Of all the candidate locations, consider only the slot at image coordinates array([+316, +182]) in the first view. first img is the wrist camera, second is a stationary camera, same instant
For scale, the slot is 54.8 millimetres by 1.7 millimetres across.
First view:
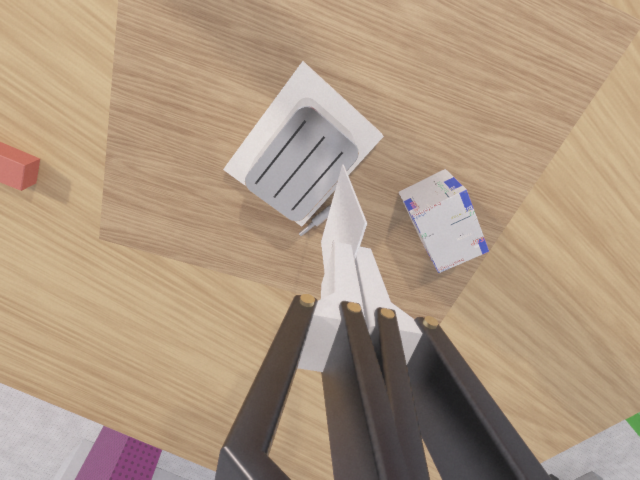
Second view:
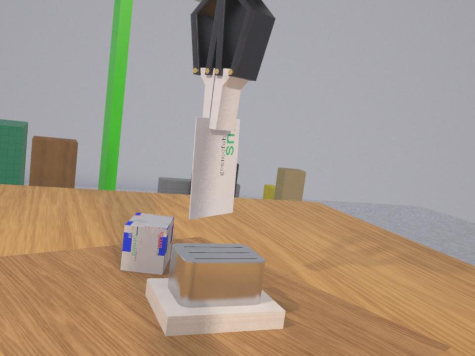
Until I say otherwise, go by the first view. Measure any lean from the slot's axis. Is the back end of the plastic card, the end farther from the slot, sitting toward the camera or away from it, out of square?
Toward the camera
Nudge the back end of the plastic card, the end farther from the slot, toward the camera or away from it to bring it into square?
Away from it
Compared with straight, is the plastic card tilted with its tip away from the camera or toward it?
It's tilted with its tip away from the camera.
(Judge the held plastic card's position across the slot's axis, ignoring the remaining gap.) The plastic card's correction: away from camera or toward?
Toward the camera.
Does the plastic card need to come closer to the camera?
Yes.
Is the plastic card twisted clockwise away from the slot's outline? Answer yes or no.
No
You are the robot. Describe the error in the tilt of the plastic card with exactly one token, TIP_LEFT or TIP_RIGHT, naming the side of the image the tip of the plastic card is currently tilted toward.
TIP_LEFT
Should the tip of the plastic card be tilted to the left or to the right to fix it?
The tip should be tilted to the right.
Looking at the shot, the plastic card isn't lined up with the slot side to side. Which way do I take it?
Left
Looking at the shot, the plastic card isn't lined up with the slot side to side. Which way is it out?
Right
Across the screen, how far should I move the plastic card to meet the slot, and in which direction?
9 mm to the left
